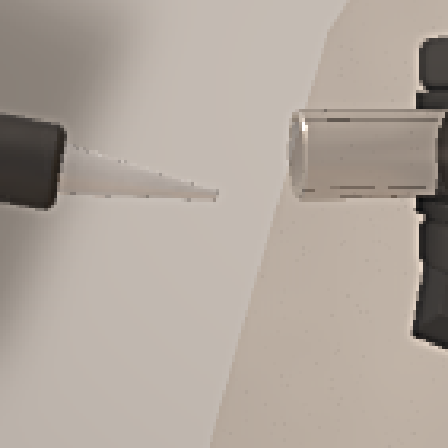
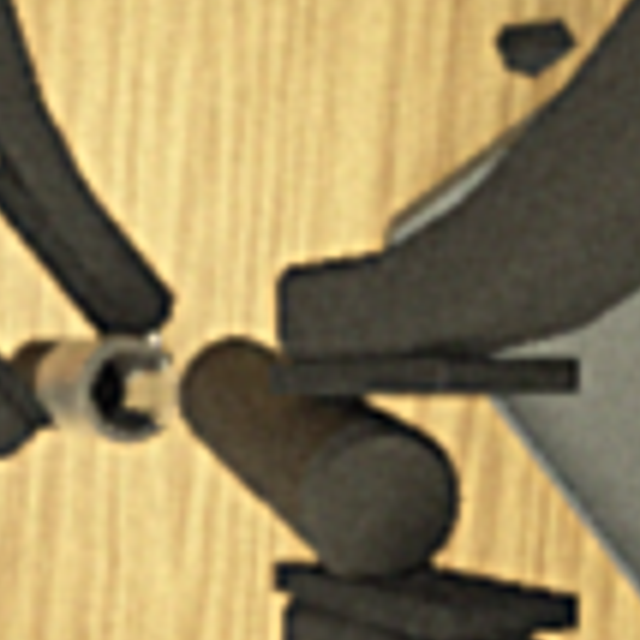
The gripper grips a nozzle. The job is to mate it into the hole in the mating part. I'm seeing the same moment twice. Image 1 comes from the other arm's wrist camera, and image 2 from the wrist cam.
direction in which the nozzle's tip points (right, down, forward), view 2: [-0.18, -0.10, 0.98]
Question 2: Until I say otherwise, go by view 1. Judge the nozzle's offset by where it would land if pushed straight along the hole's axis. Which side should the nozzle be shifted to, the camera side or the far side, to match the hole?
The camera side, 1.1 mm.
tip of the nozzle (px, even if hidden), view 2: [198, 366]
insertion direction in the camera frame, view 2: [-0.32, 0.00, 0.95]
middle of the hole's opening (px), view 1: [296, 154]
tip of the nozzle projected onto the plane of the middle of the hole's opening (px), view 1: [295, 193]
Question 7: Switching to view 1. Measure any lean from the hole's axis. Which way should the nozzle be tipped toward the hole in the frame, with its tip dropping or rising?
rising
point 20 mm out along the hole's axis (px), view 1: [141, 156]
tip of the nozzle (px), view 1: [216, 195]
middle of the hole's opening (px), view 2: [130, 390]
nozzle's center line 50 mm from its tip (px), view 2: [303, 444]
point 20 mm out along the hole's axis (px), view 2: [185, 396]
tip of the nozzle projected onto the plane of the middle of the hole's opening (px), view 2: [169, 365]
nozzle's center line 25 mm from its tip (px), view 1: [24, 162]
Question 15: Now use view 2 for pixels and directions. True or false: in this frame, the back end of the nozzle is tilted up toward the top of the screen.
False
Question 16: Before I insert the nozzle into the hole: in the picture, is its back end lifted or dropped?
Dropped
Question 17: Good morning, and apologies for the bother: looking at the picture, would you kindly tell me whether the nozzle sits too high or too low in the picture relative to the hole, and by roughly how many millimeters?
Too high, by 3.0 mm
